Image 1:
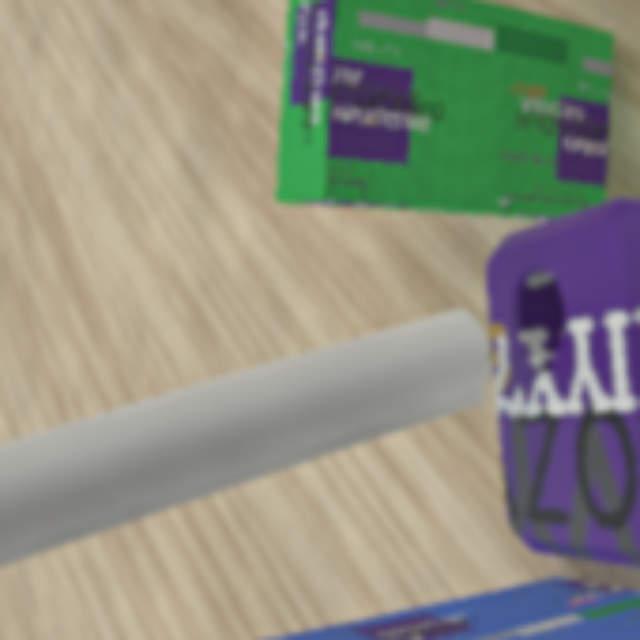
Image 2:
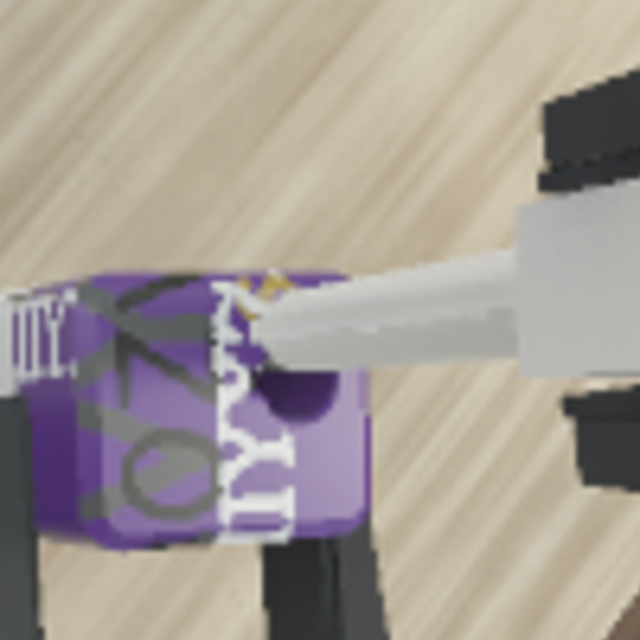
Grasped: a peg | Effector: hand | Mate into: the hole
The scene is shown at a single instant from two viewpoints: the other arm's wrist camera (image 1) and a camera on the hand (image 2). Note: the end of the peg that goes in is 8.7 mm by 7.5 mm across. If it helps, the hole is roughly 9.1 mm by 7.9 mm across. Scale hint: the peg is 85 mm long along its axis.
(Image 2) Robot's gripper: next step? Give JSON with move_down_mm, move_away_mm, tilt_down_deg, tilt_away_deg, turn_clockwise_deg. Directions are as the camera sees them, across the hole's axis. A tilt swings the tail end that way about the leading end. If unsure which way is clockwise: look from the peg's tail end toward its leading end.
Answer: {"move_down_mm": 4.5, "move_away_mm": 2.2, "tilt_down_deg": 0, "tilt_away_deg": 11, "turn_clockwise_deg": -2}
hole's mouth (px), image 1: (537, 315)
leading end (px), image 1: (469, 349)
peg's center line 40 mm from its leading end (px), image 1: (36, 485)
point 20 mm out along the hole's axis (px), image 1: (328, 326)
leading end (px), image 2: (300, 331)
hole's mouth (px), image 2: (299, 380)
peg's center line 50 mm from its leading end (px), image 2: (528, 302)
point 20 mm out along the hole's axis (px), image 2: (412, 374)
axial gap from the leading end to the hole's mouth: 5 mm
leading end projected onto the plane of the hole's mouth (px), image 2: (275, 334)
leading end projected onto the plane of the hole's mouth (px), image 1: (514, 346)
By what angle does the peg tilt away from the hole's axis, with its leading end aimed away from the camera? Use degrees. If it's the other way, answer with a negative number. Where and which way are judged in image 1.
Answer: 1
